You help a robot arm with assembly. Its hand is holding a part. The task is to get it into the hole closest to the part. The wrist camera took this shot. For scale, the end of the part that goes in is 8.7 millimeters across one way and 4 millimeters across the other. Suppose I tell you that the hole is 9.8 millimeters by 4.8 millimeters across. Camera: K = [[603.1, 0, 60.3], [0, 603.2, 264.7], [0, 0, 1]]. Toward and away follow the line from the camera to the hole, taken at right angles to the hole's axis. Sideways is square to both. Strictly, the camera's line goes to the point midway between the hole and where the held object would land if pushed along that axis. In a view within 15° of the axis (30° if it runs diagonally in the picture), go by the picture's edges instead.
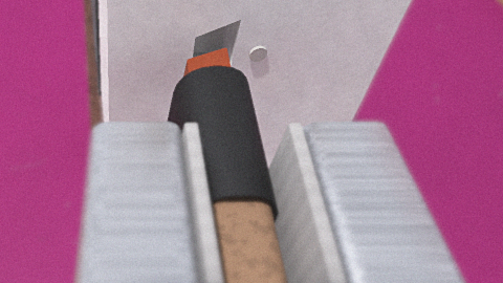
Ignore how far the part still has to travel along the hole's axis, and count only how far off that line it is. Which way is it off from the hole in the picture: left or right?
Left
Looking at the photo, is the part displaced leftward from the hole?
Yes
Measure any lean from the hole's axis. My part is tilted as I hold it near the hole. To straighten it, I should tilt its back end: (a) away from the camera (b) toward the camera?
a
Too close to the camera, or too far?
Too close.
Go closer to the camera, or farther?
Farther.
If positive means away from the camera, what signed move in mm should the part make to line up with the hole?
+1 mm
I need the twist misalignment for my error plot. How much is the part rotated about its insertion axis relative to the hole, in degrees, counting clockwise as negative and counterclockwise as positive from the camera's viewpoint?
-4.6°
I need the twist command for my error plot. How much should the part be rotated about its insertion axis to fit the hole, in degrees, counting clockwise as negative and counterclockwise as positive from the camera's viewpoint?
4.6°
